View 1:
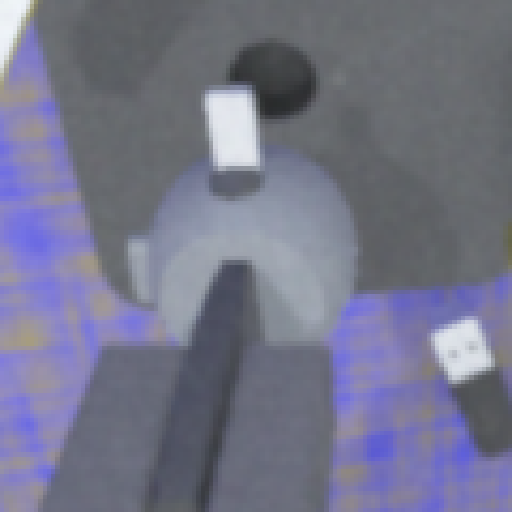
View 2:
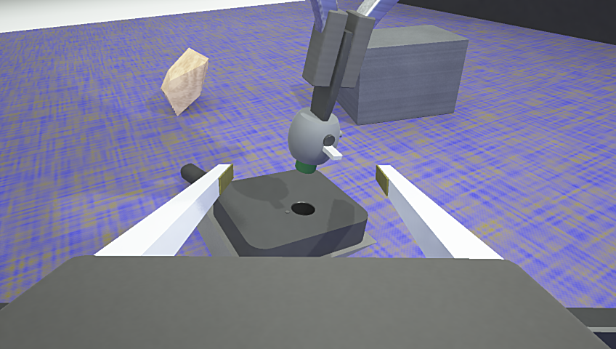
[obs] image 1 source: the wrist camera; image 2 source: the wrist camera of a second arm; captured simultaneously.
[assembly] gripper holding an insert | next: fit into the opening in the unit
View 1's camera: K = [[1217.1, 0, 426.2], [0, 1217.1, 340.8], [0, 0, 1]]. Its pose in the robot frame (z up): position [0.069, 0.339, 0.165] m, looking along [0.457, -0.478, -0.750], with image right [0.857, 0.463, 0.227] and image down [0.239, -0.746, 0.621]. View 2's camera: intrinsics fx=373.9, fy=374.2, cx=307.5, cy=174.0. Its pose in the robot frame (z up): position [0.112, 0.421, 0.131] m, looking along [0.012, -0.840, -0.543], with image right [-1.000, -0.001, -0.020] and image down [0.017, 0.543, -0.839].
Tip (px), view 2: (305, 168)
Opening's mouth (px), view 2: (303, 208)
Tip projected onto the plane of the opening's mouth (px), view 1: (273, 101)
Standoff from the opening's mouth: 0.0207 m

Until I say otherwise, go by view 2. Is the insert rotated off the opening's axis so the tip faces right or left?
Left
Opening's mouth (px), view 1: (272, 82)
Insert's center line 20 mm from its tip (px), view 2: (315, 130)
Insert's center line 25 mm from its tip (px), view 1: (244, 294)

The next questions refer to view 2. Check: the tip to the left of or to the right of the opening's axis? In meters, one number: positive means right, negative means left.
-0.0014

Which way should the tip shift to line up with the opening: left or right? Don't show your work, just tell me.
Right
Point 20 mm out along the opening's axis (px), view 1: (269, 162)

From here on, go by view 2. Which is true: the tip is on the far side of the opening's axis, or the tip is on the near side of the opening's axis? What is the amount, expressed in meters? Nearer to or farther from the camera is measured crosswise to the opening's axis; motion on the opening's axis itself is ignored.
Far side, 0.0024 m

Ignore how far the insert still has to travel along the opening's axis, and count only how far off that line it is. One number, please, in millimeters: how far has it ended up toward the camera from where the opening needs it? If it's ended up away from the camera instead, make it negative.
-2.4 mm

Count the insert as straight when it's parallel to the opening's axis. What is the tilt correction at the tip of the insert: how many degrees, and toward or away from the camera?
3° toward the camera

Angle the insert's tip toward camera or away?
toward
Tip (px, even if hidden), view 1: (270, 185)
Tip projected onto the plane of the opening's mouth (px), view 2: (300, 205)

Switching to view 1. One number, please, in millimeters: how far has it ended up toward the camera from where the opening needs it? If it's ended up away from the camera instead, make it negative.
-2.8 mm

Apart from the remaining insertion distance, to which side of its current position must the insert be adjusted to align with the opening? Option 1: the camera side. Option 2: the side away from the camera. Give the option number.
1

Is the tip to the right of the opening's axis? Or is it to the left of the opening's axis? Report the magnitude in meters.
Right, 0.0003 m
